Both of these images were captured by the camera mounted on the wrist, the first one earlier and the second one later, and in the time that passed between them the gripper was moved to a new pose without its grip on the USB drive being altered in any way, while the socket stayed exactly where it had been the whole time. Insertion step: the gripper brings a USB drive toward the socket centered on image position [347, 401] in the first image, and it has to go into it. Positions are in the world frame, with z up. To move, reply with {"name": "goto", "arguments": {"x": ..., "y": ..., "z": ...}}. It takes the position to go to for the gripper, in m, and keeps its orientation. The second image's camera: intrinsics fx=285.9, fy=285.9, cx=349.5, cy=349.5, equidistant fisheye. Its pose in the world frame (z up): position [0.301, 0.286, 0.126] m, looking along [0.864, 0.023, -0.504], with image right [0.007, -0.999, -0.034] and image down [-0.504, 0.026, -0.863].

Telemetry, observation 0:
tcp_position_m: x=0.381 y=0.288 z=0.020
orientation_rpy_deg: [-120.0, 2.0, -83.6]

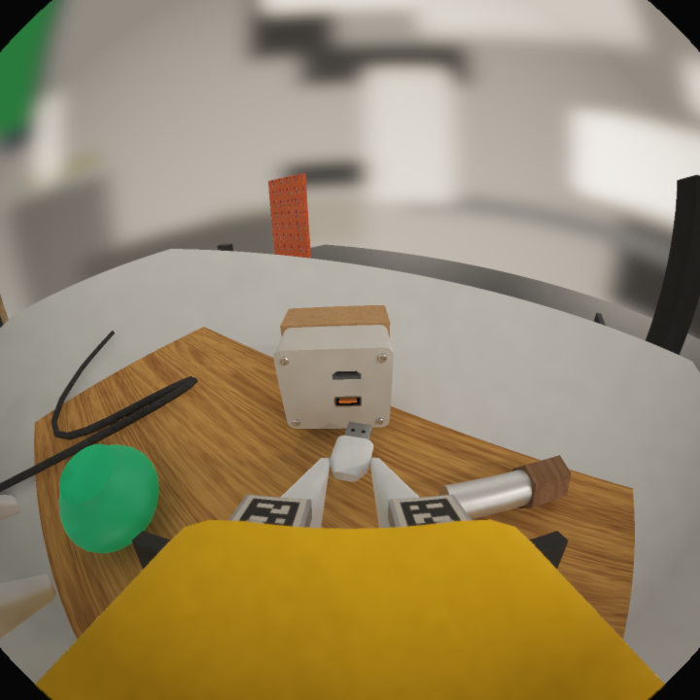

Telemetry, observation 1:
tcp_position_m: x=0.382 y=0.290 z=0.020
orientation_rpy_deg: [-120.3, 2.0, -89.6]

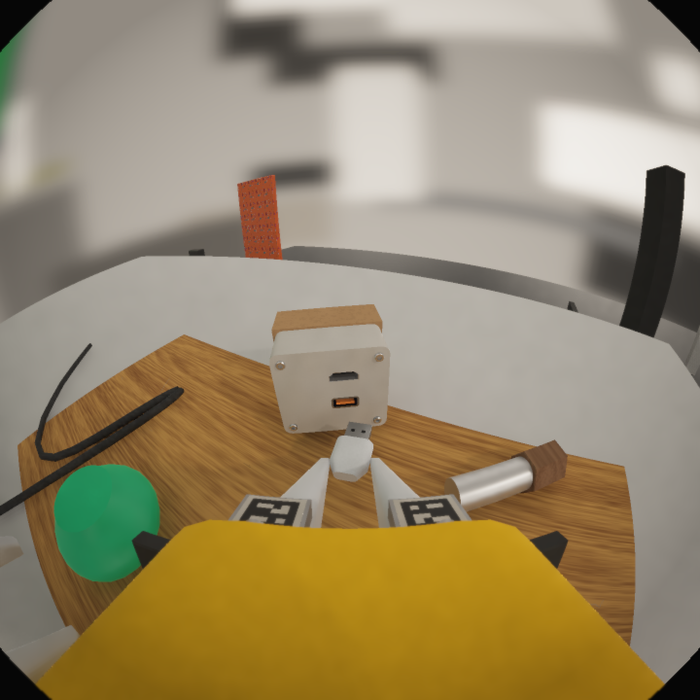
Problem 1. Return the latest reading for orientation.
[-120.3, 2.0, -89.6]
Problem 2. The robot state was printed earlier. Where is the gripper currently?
x=0.382 y=0.290 z=0.020
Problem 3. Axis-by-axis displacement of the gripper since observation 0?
x=0.001 y=0.002 z=0.000
